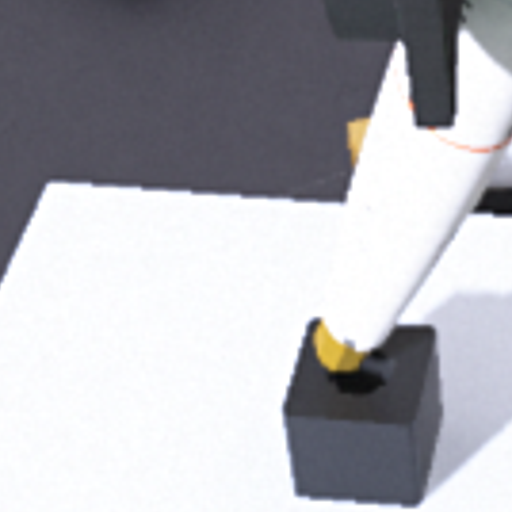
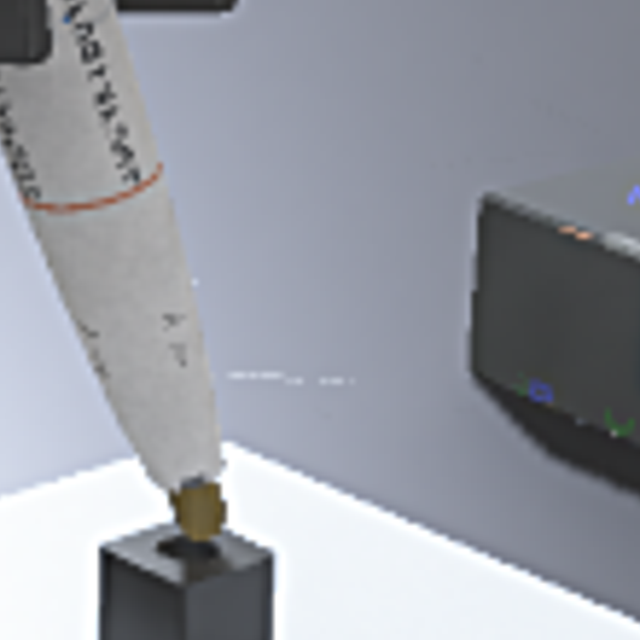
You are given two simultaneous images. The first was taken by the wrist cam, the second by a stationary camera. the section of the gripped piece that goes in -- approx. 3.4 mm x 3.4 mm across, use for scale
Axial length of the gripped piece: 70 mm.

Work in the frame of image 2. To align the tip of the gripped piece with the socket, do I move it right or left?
Left
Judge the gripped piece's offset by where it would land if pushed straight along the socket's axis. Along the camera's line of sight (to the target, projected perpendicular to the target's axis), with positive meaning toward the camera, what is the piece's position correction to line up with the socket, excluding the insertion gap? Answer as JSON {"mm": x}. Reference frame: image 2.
{"mm": 1}
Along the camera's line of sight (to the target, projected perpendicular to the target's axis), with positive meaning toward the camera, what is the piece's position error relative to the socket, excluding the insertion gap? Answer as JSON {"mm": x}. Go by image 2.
{"mm": -1}
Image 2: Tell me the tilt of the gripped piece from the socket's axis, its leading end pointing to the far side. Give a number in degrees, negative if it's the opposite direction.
11
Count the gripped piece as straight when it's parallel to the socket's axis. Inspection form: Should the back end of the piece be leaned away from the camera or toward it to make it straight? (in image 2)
The back end should be leaned 11° away from the camera.
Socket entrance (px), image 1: [360, 369]
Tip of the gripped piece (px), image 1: [337, 355]
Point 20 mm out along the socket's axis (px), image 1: [333, 139]
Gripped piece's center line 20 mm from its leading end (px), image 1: [423, 164]
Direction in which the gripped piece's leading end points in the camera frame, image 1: [-0.36, 0.64, 0.67]
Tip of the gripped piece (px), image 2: [206, 530]
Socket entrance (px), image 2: [188, 548]
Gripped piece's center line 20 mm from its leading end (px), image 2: [122, 276]
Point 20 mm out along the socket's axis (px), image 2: [200, 260]
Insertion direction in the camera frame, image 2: [-0.03, 0.90, 0.43]
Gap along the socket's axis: 1 mm
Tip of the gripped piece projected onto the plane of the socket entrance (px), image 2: [205, 544]
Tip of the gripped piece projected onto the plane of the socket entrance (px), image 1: [339, 365]
